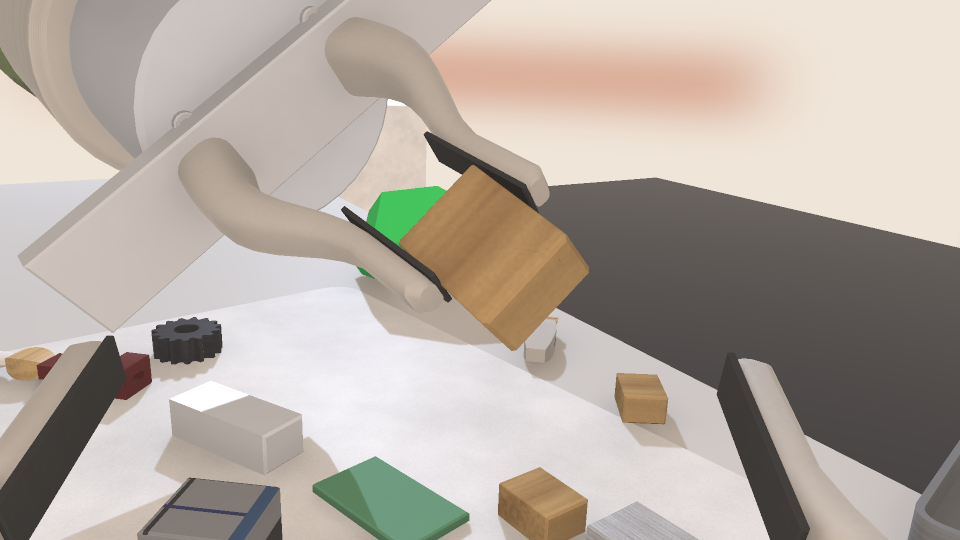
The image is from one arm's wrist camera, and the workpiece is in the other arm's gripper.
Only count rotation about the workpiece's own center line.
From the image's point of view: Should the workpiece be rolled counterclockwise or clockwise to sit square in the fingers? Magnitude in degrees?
clockwise, 9 deg
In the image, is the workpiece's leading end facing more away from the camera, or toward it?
toward
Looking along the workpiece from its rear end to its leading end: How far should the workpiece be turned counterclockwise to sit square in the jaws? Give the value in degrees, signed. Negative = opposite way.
9
